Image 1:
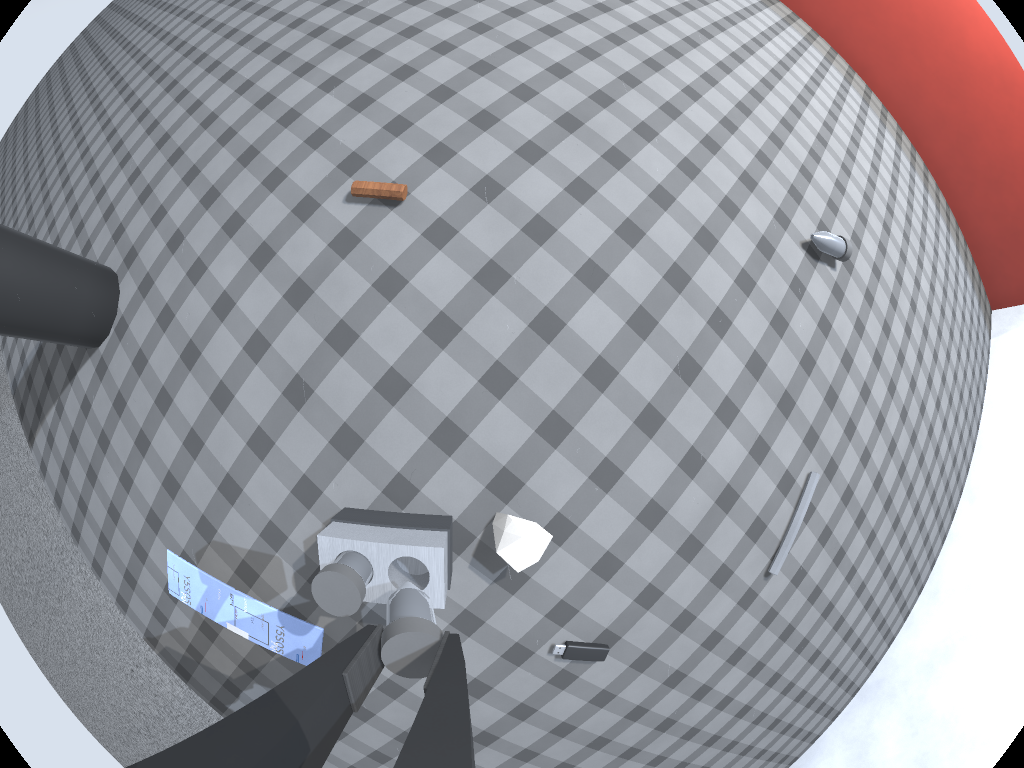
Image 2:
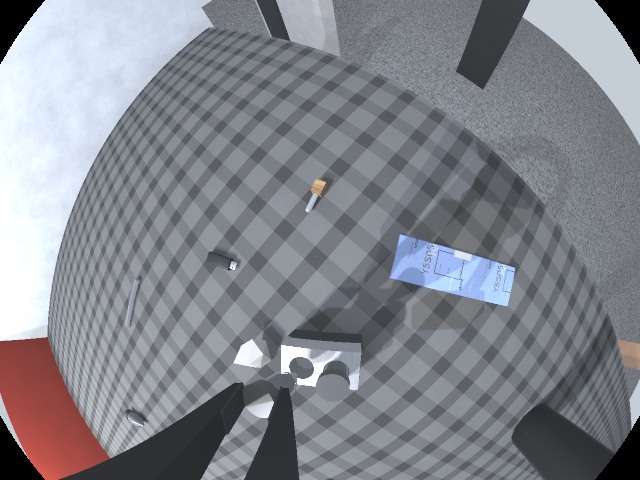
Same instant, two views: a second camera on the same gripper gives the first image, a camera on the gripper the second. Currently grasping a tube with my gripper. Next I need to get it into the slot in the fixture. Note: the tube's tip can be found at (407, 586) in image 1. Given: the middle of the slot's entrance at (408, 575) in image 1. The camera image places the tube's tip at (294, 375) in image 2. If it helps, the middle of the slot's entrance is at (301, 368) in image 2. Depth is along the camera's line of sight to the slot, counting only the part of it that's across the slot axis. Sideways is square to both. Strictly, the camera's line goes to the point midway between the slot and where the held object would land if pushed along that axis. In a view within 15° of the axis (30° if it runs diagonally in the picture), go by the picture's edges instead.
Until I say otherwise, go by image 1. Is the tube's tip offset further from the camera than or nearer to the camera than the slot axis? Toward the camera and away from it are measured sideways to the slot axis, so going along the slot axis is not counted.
Nearer
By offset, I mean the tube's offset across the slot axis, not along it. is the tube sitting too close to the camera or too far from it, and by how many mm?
too close to the camera, 1 mm
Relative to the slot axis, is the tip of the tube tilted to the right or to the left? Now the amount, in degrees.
Left, 12°
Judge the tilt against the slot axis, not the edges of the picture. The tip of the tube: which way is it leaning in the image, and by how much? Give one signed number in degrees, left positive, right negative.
12°
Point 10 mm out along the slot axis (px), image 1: (405, 584)
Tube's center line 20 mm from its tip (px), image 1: (410, 611)
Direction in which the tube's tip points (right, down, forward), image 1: [-0.28, -0.03, 0.96]
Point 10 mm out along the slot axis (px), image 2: (298, 373)
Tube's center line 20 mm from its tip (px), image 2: (281, 385)
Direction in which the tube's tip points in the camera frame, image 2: [0.34, 0.19, 0.92]
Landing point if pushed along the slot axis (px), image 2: (299, 368)
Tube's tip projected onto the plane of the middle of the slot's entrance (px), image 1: (412, 573)
